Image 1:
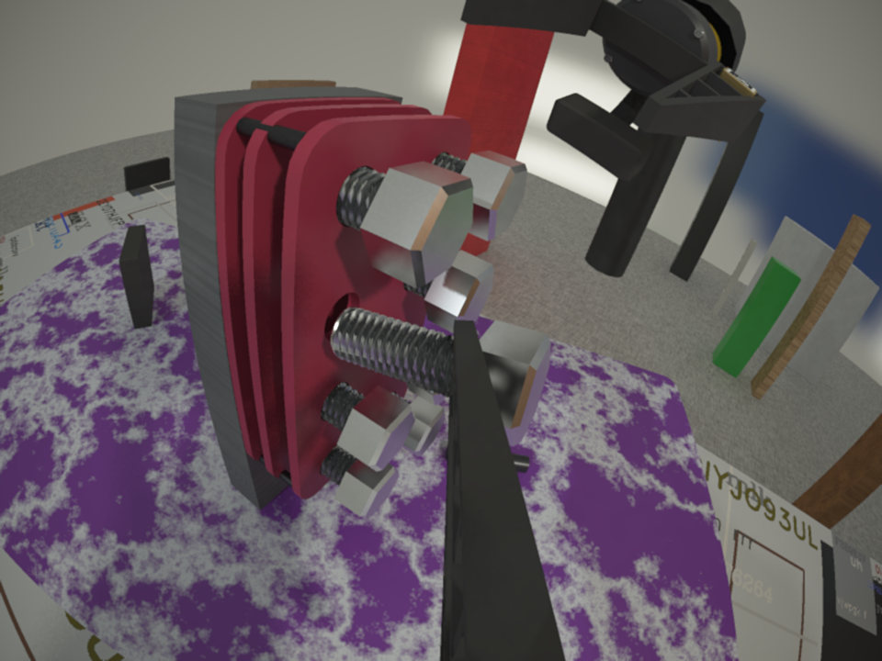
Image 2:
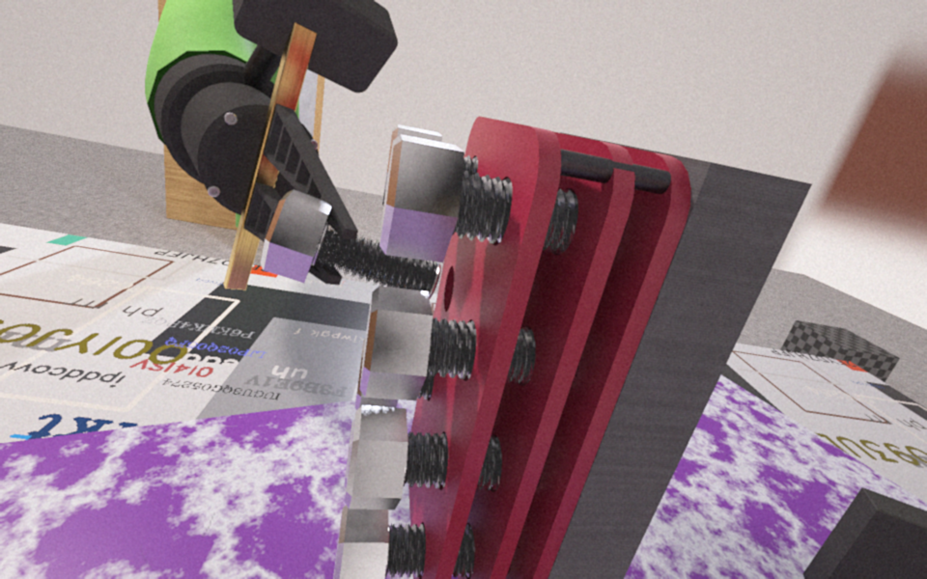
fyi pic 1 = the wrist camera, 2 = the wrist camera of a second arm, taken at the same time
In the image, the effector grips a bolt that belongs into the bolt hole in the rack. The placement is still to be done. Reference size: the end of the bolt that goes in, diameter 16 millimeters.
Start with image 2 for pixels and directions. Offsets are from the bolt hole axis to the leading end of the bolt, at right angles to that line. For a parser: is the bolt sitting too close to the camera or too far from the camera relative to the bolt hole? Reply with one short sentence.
It is too far from the camera.

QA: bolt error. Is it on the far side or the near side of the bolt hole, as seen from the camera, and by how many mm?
Far side, 4 mm

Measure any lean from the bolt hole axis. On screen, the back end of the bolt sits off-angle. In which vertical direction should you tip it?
Down

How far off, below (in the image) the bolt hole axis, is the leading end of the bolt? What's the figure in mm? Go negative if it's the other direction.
-2

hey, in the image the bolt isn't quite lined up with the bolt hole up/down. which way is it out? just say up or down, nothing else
up

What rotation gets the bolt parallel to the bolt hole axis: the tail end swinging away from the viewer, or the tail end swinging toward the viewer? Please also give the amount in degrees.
away, 6°

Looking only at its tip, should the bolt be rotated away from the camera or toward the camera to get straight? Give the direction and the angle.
Toward the camera, 6°
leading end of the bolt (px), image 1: (346, 332)
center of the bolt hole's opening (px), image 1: (342, 317)
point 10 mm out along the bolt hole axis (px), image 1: (368, 332)
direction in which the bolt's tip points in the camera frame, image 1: [-0.89, -0.26, 0.38]
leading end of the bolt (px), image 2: (432, 282)
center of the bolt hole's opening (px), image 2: (448, 288)
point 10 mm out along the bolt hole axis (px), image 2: (421, 285)
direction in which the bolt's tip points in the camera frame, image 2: [0.90, 0.32, 0.30]
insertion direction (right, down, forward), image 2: [0.97, 0.13, 0.21]
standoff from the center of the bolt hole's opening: 5 mm
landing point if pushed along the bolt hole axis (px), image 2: (447, 284)
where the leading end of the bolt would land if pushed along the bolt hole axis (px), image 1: (332, 323)

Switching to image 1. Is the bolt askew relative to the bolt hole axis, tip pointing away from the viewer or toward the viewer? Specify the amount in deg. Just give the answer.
away, 8°

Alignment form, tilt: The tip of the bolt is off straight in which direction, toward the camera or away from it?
The tip is off straight by 8° away from the camera.

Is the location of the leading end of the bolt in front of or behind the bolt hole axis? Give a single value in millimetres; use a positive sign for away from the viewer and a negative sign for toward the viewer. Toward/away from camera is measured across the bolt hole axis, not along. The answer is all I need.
-3

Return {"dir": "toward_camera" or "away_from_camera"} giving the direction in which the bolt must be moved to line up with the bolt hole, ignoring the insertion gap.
{"dir": "away_from_camera"}
